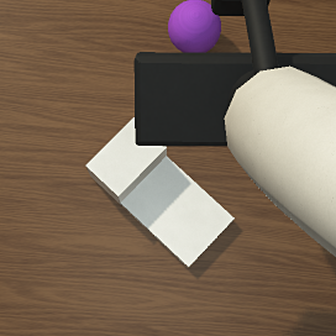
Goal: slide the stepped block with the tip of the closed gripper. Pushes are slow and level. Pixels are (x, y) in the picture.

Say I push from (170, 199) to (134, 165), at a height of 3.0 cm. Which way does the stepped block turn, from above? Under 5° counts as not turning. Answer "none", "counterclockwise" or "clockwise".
none
